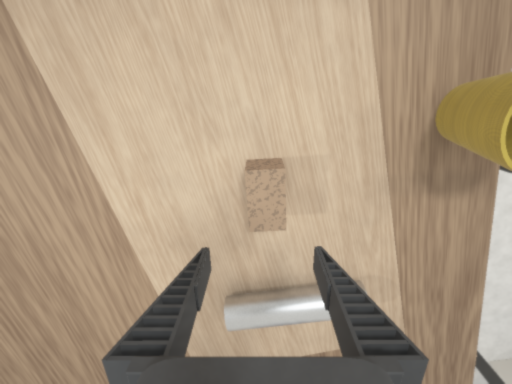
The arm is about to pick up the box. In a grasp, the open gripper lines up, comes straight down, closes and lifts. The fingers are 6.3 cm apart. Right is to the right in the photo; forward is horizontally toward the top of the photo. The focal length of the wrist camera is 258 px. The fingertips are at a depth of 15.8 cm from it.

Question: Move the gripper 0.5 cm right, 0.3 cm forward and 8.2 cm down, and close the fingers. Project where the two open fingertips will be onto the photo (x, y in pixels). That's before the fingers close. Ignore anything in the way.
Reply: [232, 202] and [301, 201]

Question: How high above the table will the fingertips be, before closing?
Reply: 4.6 cm

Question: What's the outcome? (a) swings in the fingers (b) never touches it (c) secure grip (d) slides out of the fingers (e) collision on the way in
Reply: b
